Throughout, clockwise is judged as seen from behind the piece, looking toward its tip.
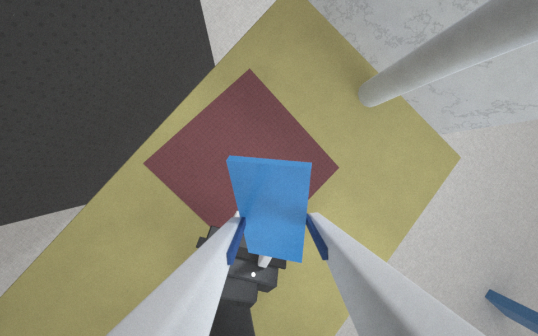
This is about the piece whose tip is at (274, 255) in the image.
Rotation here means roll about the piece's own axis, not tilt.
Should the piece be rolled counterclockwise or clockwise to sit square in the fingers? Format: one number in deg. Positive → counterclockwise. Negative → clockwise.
15
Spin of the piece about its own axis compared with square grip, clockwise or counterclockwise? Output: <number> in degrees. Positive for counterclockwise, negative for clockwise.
-15
